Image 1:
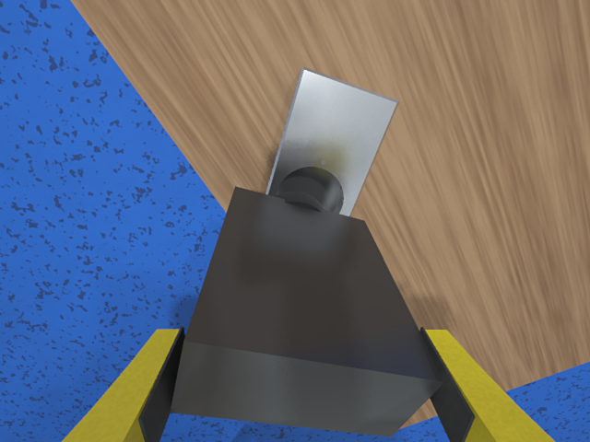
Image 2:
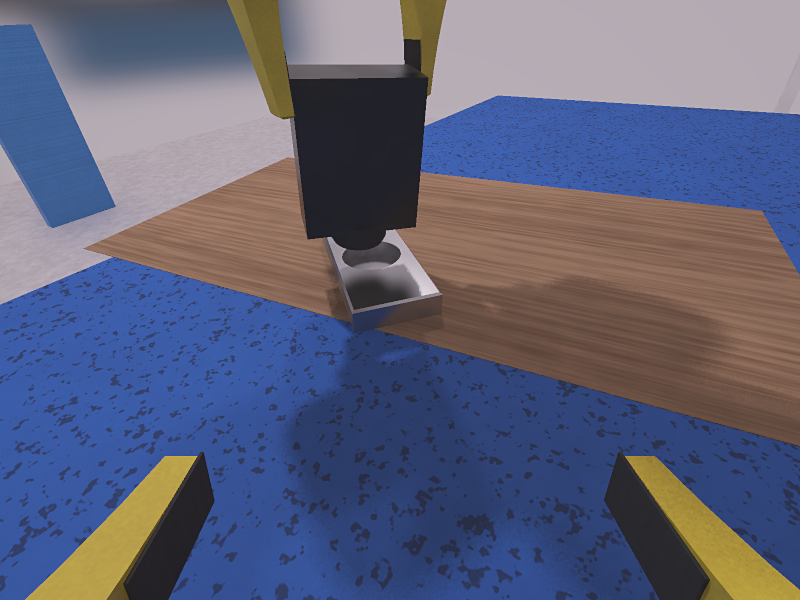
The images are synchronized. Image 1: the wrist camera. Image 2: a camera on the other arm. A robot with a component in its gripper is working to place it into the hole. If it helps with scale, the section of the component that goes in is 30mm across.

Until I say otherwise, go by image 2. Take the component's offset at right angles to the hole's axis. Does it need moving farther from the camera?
Yes.

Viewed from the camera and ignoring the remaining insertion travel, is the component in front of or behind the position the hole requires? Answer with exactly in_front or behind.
in_front

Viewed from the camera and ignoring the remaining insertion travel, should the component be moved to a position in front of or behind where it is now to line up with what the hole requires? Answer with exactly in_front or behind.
behind

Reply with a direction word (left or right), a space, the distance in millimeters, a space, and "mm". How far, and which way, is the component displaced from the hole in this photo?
left 6 mm

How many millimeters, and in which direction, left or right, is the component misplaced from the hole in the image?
6 mm, left

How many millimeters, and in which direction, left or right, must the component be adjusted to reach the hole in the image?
6 mm, right

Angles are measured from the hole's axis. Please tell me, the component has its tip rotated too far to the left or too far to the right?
Too far to the left.

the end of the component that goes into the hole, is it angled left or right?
left

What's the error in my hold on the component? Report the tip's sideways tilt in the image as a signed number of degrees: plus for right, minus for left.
-4°

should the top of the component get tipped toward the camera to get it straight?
no

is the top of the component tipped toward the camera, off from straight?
yes

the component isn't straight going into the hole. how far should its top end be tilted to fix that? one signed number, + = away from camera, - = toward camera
+5°
